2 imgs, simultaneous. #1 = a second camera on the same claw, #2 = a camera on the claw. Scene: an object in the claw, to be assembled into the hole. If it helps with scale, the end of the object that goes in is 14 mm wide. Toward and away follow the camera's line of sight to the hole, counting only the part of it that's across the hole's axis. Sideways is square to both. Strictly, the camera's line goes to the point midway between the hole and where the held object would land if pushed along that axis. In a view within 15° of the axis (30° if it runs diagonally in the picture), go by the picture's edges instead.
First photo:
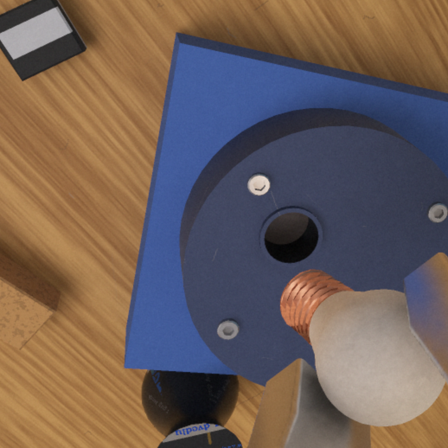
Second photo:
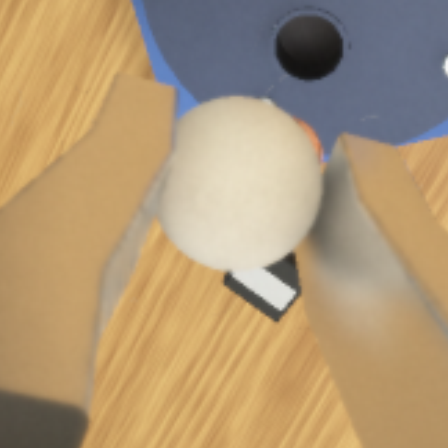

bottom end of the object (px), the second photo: [284, 153]
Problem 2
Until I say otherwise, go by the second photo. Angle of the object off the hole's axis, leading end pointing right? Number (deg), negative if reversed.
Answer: +12
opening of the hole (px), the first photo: [291, 238]
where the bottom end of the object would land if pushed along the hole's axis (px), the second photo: [299, 77]
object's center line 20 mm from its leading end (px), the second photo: [253, 171]
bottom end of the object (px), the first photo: [308, 298]
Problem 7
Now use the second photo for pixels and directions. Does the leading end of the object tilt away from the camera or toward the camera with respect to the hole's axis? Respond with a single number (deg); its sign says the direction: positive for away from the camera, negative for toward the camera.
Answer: +11
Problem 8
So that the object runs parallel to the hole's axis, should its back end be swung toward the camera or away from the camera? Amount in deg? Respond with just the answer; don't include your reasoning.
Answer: away, 11°
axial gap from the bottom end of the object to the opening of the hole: 46.8 mm
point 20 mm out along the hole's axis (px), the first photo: [306, 267]
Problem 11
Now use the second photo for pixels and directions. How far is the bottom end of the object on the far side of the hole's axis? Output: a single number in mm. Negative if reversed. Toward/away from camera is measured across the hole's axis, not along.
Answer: +7.1
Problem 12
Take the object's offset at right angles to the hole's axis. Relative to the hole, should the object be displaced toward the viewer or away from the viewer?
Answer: Toward the viewer
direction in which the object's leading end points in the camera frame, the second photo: [0.28, 0.03, 0.96]
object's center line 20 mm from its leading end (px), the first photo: [355, 336]
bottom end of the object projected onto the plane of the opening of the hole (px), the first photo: [273, 222]
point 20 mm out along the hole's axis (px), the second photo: [304, 73]
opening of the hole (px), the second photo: [308, 47]
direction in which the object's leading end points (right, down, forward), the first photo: [-0.55, -0.27, 0.79]
